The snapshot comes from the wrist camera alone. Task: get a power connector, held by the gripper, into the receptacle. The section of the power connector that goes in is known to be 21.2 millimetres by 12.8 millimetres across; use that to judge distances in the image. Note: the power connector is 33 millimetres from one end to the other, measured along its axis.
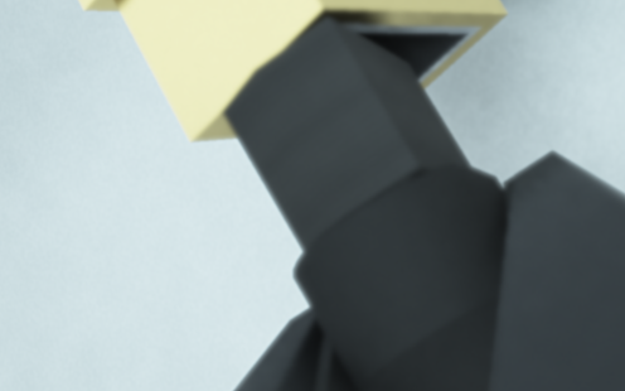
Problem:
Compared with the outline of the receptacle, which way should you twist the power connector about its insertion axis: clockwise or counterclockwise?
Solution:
Twist it counterclockwise.

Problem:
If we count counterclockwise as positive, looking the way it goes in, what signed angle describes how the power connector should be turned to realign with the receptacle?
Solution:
22°

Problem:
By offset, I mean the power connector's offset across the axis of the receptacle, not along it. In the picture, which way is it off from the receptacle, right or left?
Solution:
left

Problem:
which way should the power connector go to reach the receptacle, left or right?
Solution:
right

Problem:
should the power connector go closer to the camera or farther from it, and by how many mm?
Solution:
farther from the camera, 5.7 mm

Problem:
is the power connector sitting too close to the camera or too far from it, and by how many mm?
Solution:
too close to the camera, 5.7 mm

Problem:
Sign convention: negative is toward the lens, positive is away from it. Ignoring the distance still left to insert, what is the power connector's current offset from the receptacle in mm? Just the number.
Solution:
-5.7

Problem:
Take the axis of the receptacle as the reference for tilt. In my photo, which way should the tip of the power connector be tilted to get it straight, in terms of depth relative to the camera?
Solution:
Away from the camera

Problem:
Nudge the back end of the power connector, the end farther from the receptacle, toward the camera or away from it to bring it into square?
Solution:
Toward the camera
